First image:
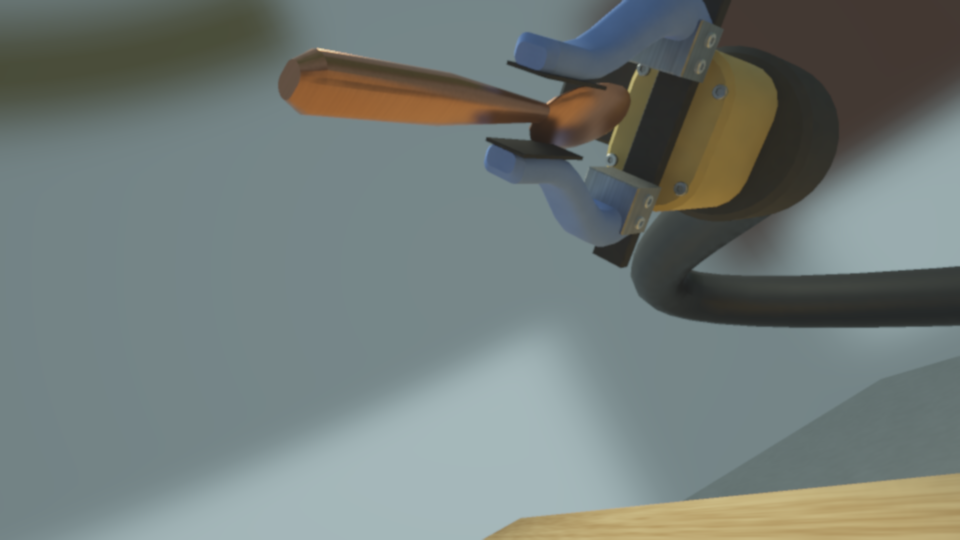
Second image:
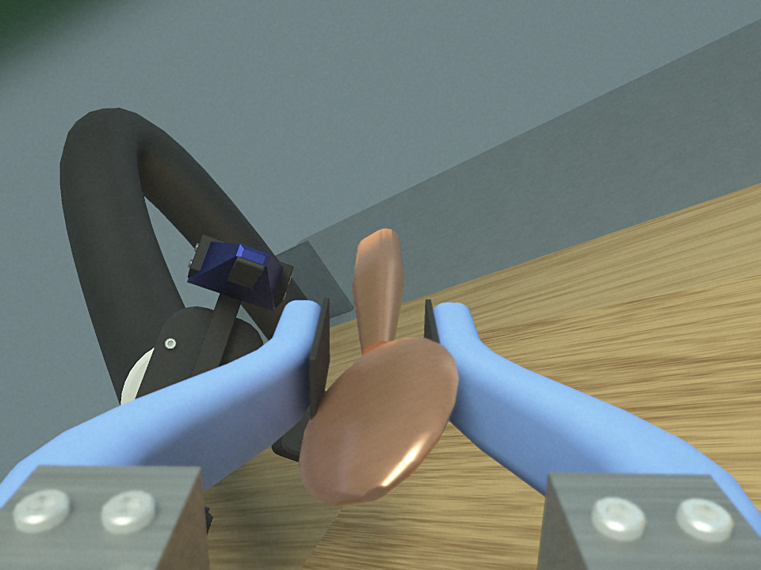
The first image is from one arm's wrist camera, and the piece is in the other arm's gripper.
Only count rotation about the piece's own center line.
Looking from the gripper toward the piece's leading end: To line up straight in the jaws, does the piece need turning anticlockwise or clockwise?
Clockwise
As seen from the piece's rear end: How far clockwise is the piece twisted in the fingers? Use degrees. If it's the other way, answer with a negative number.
-32
